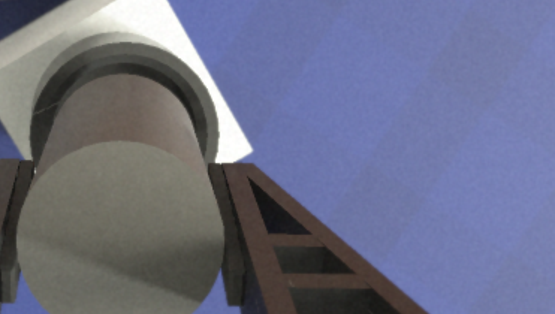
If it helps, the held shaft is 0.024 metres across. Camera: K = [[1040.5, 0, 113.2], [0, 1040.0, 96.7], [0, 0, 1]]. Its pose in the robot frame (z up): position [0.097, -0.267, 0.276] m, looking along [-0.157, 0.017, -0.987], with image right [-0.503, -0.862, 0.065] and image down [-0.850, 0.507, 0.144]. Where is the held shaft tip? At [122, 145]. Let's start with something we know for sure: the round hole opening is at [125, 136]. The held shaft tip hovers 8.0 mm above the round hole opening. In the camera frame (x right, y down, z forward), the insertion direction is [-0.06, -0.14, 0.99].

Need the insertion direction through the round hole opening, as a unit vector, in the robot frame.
[0.00, 0.00, -1.00]
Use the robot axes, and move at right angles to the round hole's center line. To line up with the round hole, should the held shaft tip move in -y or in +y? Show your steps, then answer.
Move right ≈ 1.0 mm, along [-0.50, -0.86, 0.00]
Move down in the image ≈ 0.0 mm, along [-0.86, 0.50, 0.00]
y: 1.0 × -0.86 + 0.0 × 0.5 = -0.9 mm
Final answer: -y
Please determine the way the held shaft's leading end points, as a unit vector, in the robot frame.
[-0.02, -0.08, -1.00]
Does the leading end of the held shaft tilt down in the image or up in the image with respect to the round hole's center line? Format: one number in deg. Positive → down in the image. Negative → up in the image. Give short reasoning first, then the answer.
Leading end at [122, 145]
50 mm back along its center line: [120, 235]
If it were straight, that would be at [154, 226]
The difference has a component of 8.6 px down in the image
At about 8.24 px/mm, that's 8.6 / 8.24 = 1.0 mm
Its tail end leans asin(1.0 / 50) = 1° that way, so its leading end points up in the image
Final answer: -1
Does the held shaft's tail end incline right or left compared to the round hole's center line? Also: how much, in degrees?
Left, 5°
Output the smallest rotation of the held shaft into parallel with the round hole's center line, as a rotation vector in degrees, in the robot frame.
[5, -1, 0]
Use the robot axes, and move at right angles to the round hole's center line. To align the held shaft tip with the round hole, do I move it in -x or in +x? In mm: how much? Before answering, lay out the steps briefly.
Move right ≈ 1.0 mm, along [-0.50, -0.86, 0.00]
Move down in the image ≈ 0.0 mm, along [-0.86, 0.50, 0.00]
x: 1.0 × -0.5 + 0.0 × -0.86 = -0.5 mm
Final answer: -x, 0.5 mm
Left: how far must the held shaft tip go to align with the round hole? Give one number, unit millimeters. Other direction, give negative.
-1.0
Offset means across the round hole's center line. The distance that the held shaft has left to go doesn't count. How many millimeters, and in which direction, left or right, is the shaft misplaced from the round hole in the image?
1.0 mm, left
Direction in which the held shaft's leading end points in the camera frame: [0.01, -0.17, 0.99]
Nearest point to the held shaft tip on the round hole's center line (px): [128, 145]
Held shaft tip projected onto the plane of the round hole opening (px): [119, 136]
